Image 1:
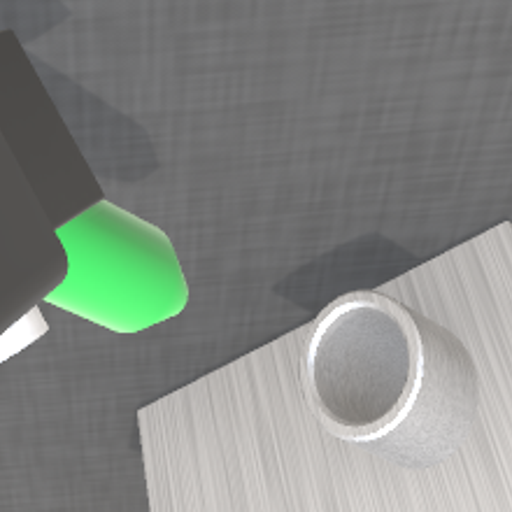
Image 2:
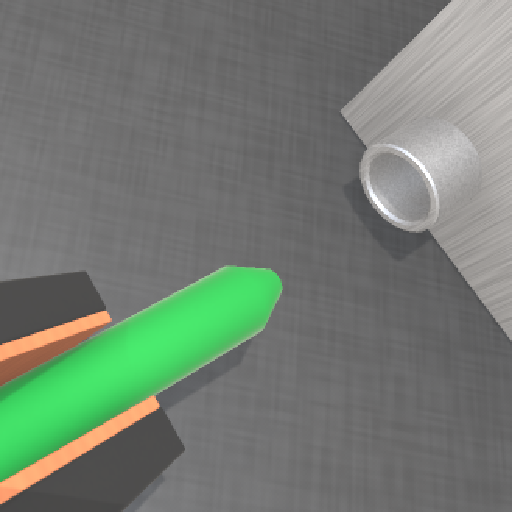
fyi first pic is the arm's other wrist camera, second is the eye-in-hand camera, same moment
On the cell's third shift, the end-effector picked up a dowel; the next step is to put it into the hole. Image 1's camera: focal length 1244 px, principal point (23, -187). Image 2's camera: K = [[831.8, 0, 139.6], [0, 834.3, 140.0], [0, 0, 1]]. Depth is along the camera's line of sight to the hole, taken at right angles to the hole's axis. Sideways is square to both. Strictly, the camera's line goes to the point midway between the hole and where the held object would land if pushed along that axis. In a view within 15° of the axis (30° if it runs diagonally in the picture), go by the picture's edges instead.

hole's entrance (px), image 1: (356, 362)
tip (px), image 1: (171, 295)
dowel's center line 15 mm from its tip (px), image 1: (83, 253)
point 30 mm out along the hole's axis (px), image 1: (199, 278)
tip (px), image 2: (272, 281)
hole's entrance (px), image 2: (396, 189)
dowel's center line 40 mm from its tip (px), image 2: (58, 402)
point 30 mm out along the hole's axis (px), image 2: (275, 267)
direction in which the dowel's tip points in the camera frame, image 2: [0.81, -0.33, 0.49]
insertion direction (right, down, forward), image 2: [0.80, -0.40, 0.44]
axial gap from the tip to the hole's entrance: 33.3 mm
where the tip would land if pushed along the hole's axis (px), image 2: (409, 191)
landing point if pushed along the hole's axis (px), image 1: (350, 386)

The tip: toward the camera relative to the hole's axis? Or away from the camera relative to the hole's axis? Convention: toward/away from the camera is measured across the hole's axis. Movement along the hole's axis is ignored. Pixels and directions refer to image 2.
toward

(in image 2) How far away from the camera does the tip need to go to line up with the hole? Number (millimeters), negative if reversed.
+2.4

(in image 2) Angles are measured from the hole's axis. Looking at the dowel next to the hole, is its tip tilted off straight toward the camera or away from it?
Its tip is tilted off away from the camera.

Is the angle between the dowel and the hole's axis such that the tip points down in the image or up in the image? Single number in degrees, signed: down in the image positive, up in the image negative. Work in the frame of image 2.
+3

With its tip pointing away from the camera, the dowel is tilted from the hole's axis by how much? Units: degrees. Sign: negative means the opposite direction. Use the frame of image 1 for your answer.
+5

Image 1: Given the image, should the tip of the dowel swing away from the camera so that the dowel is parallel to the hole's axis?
no

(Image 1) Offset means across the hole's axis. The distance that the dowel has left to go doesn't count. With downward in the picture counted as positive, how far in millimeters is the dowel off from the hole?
+2.9 mm
